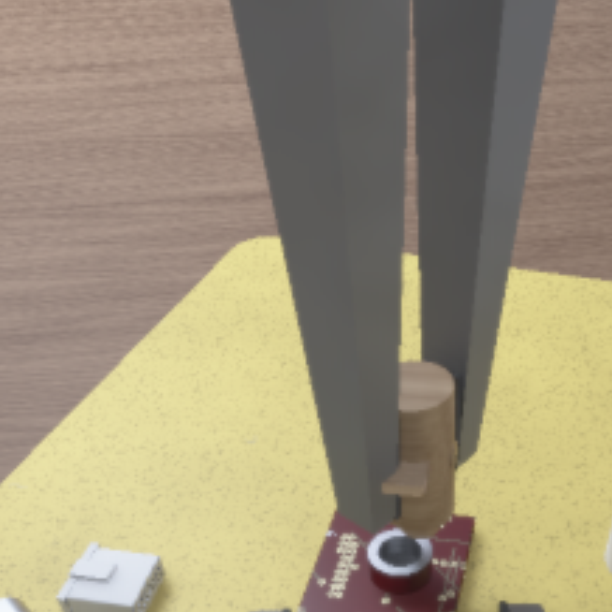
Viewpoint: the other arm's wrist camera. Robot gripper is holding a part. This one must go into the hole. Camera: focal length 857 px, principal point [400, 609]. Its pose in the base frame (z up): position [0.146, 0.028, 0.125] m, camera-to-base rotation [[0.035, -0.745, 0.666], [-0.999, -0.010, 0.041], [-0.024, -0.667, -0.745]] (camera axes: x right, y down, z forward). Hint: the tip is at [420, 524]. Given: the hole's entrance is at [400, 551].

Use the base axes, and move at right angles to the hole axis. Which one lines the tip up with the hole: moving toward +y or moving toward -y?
+y

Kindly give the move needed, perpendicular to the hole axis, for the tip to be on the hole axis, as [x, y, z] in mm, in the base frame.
[-2.0, 4.7, 0.0]

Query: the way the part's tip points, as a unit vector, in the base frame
[0.04, -0.03, -1.00]

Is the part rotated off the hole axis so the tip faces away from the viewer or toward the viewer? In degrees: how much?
away, 2 deg
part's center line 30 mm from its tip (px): [414, 418]
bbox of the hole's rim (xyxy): [377, 535, 422, 567]
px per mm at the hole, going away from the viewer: 3.0
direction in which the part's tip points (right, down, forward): [0.06, 0.63, 0.77]
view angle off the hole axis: 46 deg
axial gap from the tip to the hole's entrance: 6 mm
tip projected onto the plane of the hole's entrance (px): [420, 545]
